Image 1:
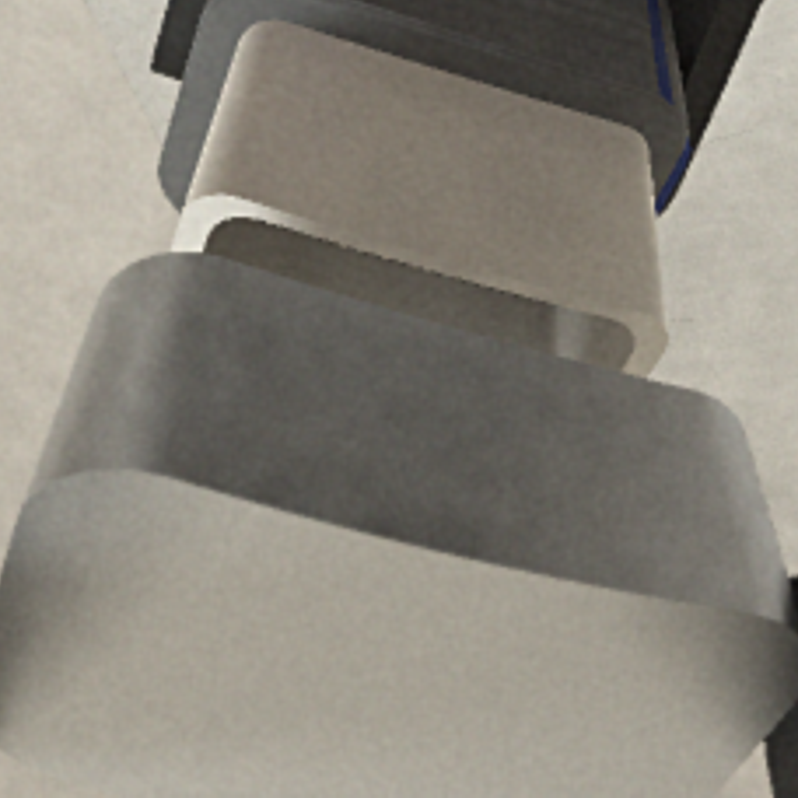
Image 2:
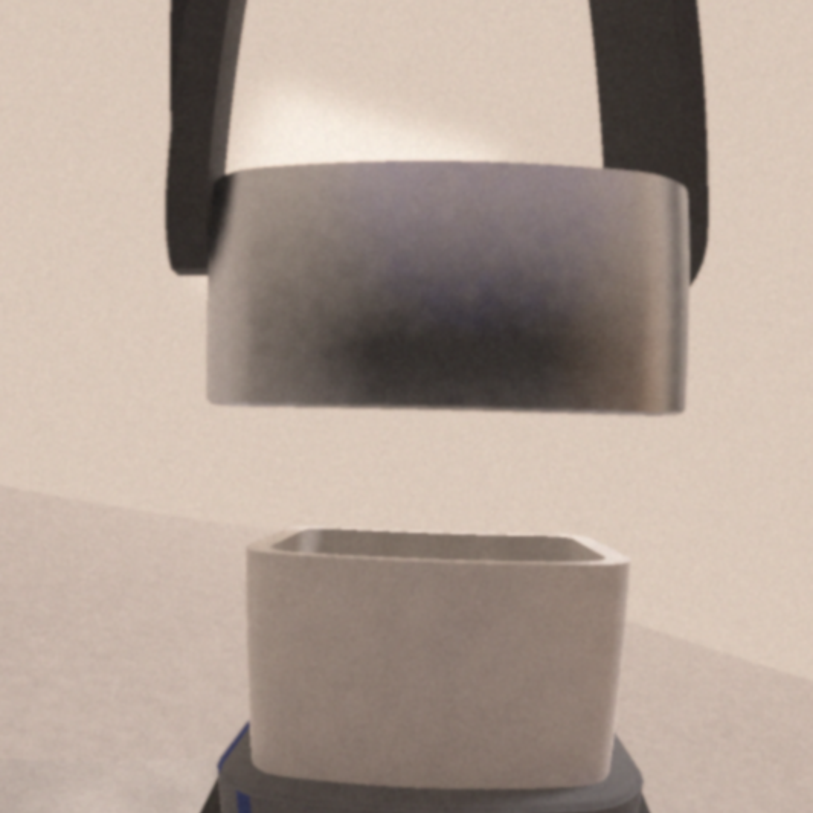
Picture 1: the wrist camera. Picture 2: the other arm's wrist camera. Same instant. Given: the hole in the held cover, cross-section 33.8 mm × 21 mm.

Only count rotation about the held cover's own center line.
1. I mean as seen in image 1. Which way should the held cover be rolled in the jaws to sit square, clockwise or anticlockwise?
anticlockwise
